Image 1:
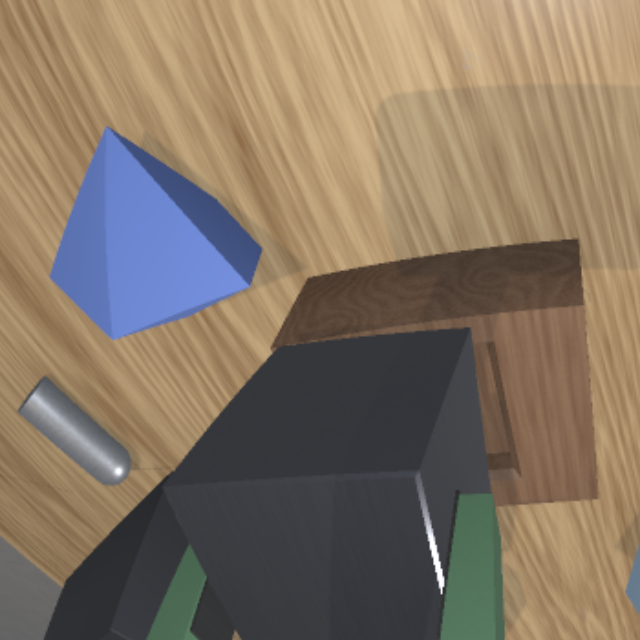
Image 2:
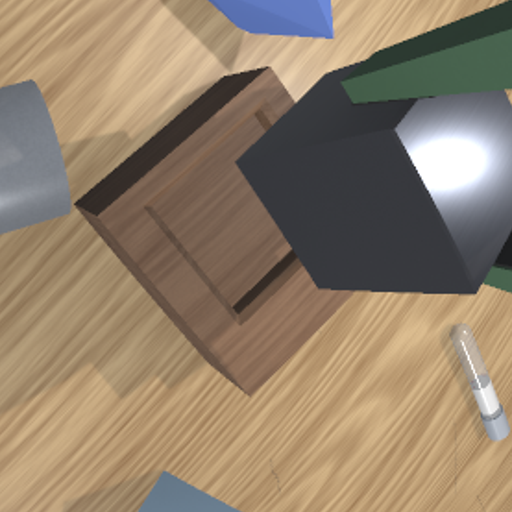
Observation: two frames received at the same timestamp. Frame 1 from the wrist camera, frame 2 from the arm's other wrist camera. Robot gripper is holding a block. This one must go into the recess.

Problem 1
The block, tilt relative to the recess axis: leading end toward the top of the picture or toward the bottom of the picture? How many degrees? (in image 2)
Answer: 10° down
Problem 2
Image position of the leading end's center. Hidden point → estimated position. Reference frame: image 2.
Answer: (322, 178)
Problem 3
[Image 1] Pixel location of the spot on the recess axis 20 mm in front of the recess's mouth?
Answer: (405, 491)
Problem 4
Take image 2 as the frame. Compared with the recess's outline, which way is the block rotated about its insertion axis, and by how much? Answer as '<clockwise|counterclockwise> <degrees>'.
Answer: clockwise 3
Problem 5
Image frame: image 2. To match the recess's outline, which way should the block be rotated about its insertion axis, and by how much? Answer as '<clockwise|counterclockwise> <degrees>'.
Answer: counterclockwise 3
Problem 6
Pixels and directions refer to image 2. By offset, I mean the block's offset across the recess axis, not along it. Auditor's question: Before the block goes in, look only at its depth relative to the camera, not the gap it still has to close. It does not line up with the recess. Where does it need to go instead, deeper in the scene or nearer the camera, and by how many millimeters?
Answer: Nearer the camera, 9.7 mm
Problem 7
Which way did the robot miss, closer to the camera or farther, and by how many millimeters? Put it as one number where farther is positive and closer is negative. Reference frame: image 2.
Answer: +9.7 mm
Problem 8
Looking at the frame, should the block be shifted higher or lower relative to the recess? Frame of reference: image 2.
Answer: Lower
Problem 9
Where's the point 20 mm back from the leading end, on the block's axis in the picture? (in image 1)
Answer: (362, 480)
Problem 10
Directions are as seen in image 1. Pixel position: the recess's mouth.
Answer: (418, 425)
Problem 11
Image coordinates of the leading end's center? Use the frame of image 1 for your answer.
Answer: (388, 422)
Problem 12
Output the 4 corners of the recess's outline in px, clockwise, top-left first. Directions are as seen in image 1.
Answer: (313, 372), (485, 349), (513, 474), (366, 487)
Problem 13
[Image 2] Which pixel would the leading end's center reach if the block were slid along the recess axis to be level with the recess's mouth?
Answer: (292, 175)
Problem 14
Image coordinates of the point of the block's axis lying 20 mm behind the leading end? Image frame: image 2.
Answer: (382, 169)
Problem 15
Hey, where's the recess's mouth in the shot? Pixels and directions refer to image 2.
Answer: (253, 213)
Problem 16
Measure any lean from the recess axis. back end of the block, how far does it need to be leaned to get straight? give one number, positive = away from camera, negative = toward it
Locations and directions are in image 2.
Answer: -8°
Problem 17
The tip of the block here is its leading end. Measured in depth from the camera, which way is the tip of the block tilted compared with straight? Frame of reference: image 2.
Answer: Toward the camera
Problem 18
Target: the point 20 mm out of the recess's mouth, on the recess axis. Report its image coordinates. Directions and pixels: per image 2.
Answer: (292, 222)
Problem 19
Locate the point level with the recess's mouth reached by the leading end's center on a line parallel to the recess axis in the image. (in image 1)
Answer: (400, 376)
